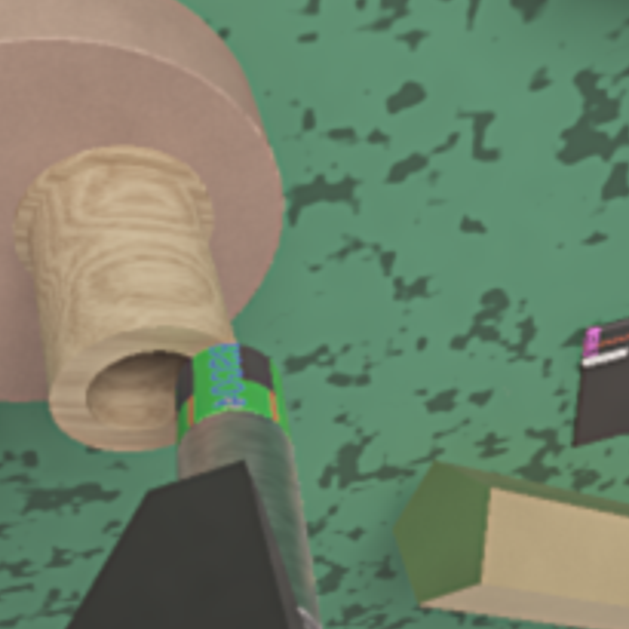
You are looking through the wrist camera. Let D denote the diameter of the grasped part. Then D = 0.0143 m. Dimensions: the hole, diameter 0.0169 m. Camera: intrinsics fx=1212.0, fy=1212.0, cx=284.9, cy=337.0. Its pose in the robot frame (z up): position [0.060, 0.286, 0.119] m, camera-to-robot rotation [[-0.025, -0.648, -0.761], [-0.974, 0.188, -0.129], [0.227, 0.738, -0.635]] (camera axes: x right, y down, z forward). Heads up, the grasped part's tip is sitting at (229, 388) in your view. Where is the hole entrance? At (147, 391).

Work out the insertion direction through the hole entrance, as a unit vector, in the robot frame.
[0.00, 0.00, -1.00]
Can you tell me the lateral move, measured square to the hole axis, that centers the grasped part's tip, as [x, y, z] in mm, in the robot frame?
[-2.0, 10.6, 0.0]
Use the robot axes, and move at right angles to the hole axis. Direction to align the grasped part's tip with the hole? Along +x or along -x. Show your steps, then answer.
Move right ≈ -10.7 mm, along [0.05, -1.00, 0.00]
Move to the far side ≈ 1.4 mm, along [-1.00, -0.05, 0.00]
x: -10.7 × 0.05 + 1.4 × -1.0 = -1.9 mm
=> -x
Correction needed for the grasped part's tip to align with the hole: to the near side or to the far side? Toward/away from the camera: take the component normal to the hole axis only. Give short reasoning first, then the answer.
Tip at (229, 388), hole at (147, 391)
Gap along the axis ≈ 3.7 mm
Pushed straight in, it lands at (223, 367)
Its miss has a component of 6.4 px to the near side
Scale that way ≈ 4.62 px/mm
Offset = 6.4 / 4.62 = 1.4 mm
=> Far side
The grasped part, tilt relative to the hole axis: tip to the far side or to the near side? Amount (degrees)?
Far side, 21°
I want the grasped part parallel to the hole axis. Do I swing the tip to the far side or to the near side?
Near side
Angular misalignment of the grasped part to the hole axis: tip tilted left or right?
Right
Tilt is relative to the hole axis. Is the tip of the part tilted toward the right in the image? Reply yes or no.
yes
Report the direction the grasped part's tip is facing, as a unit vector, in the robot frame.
[-0.35, -0.12, -0.93]
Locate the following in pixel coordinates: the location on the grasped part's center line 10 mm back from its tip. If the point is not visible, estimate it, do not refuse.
(232, 429)
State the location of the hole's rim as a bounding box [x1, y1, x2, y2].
[85, 350, 209, 430]
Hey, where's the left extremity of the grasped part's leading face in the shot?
(176, 398)
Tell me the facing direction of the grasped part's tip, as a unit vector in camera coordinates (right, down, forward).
[-0.09, -0.48, 0.87]
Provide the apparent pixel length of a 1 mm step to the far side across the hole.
4.6
